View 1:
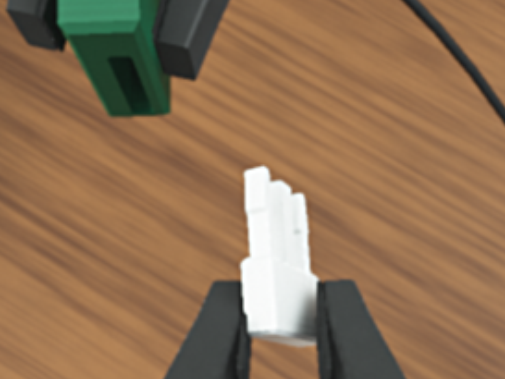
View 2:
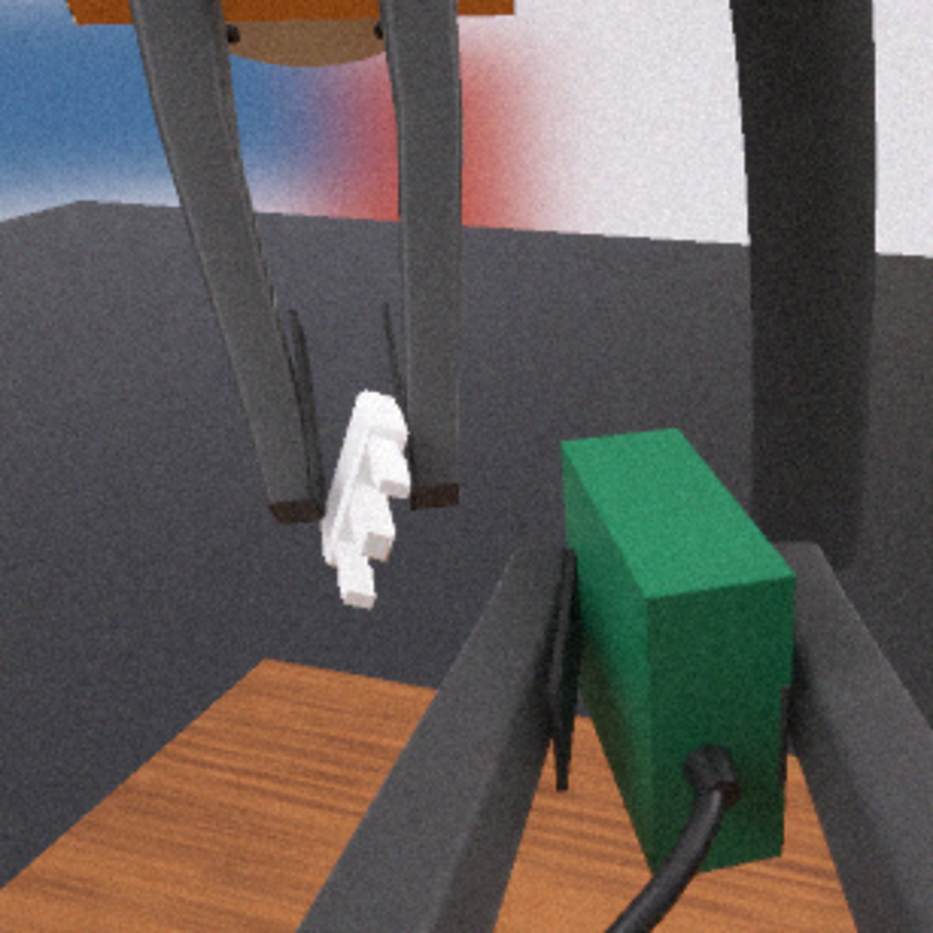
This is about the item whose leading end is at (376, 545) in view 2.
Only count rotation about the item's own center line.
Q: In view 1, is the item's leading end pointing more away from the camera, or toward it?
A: away
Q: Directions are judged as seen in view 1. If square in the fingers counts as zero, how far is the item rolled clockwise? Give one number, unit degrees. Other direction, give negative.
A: -24
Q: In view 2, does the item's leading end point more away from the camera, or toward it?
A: toward
